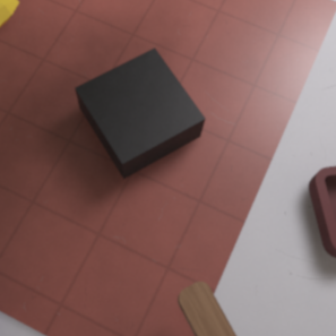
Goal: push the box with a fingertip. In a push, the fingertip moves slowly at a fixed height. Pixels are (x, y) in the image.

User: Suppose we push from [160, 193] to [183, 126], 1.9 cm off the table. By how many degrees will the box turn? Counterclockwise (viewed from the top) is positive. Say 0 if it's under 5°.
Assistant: 24
